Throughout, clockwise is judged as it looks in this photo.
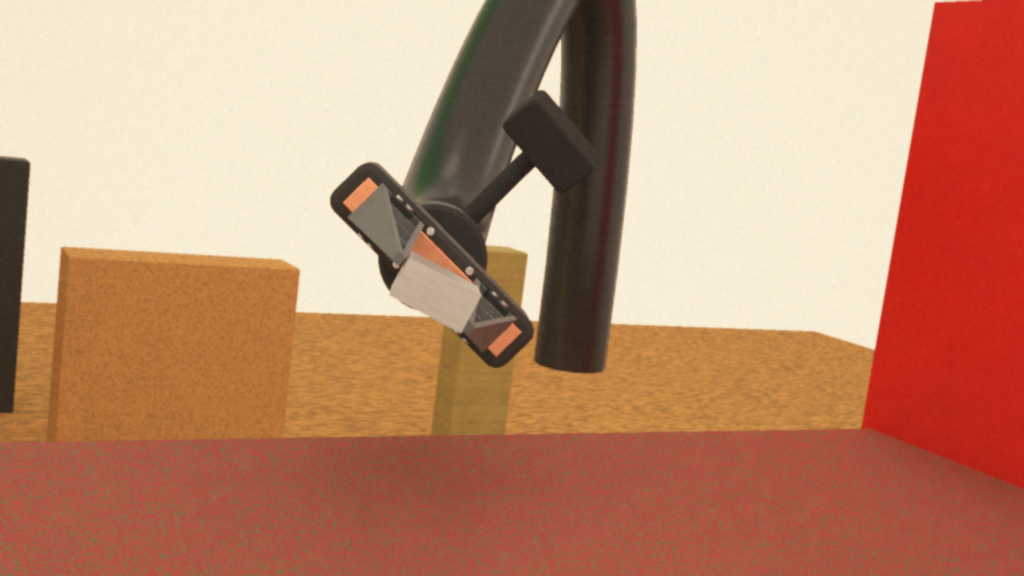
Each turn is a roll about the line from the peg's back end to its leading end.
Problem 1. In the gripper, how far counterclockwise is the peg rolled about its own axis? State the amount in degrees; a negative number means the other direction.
17.1

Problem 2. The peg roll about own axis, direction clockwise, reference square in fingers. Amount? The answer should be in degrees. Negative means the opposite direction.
-17.1
